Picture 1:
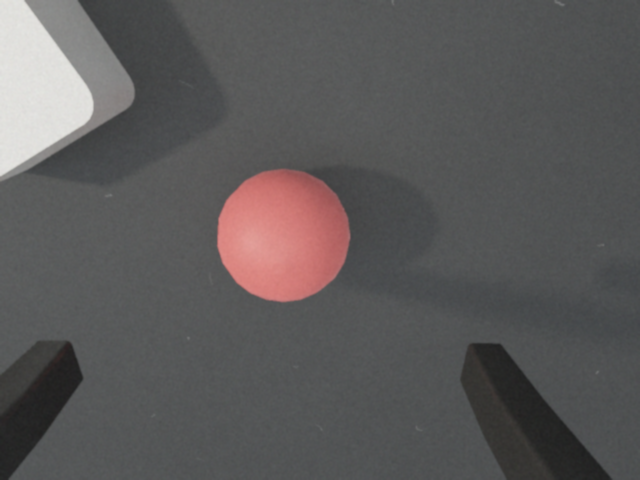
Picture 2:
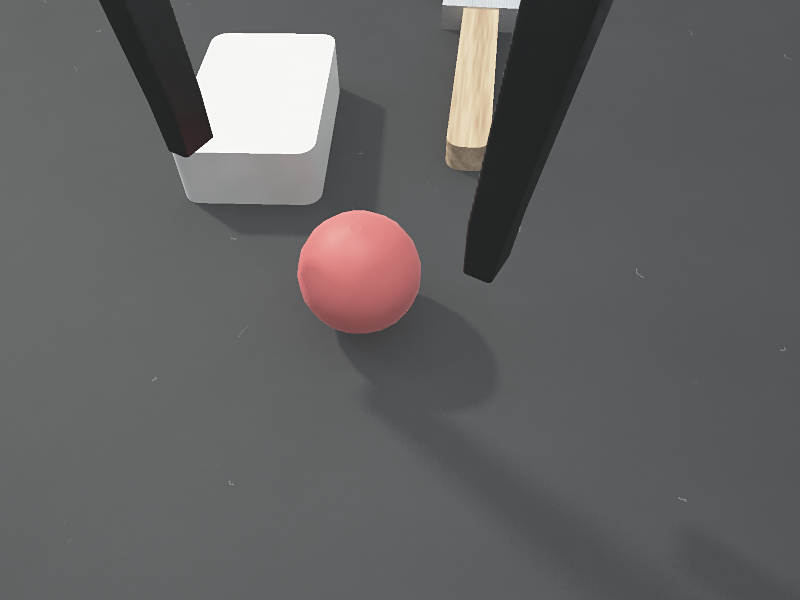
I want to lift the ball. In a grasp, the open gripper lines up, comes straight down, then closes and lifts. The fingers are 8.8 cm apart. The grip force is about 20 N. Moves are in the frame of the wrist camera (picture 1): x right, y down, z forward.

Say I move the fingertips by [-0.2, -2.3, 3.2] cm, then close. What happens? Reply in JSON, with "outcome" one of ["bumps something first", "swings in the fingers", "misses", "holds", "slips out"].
{"outcome": "holds"}

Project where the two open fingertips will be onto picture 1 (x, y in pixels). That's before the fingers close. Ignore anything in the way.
[133, 255] and [419, 257]

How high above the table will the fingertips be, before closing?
2.3 cm

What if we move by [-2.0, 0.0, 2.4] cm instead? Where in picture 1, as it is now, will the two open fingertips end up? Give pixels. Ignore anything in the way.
[58, 335] and [363, 337]

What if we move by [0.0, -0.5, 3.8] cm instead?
[149, 309] and [421, 311]
